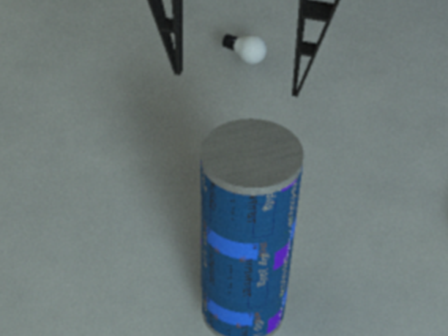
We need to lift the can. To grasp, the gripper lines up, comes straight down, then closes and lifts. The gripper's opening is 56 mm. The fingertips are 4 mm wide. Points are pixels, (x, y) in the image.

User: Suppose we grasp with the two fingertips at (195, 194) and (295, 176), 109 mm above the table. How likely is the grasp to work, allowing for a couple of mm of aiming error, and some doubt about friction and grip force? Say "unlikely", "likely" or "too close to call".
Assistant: too close to call
